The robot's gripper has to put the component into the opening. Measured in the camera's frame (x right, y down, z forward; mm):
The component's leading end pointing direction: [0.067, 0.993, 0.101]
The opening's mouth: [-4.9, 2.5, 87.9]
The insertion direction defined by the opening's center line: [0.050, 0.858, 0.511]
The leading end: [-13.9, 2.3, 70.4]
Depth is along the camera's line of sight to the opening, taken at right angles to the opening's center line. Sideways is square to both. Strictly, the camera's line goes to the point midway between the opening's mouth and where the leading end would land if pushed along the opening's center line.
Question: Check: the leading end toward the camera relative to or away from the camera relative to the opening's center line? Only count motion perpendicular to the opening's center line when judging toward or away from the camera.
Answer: toward

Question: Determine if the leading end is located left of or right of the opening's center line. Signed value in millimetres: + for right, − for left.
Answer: -10.9

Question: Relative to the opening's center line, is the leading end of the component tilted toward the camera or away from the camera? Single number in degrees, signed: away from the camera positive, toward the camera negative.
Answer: -24.8
